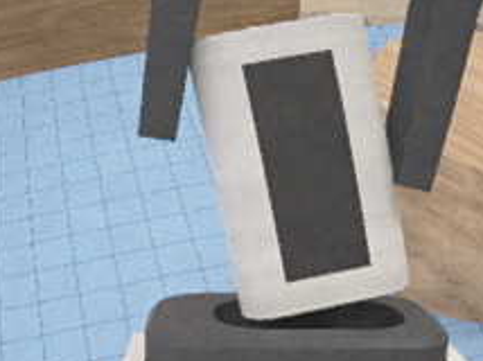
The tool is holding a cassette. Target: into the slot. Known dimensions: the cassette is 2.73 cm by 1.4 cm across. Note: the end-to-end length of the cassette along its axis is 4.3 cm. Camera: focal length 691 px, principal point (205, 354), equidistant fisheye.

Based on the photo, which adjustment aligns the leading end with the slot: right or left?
left
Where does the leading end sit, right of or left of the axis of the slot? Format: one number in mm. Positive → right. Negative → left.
2
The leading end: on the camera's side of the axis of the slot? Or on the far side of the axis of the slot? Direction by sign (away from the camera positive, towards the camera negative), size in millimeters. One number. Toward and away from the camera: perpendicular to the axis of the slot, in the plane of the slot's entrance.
0
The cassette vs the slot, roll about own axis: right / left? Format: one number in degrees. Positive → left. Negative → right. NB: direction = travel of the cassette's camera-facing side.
-2
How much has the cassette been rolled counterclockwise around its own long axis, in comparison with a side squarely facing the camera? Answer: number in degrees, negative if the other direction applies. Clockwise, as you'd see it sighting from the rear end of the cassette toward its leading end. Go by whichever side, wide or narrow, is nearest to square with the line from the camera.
9
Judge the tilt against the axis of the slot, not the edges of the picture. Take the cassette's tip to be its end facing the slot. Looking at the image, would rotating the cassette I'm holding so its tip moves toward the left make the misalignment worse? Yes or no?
No
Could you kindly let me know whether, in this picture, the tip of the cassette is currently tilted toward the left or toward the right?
The tip is tilted toward the right.
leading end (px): (325, 295)
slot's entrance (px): (309, 312)
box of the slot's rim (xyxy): [213, 298, 405, 329]
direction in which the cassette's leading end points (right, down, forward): [0.21, 0.93, 0.31]
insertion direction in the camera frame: [0.00, 0.94, 0.33]
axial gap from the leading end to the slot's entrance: 3 mm
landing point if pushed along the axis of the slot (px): (324, 313)
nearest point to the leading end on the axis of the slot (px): (310, 294)
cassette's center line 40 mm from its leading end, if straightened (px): (332, 43)
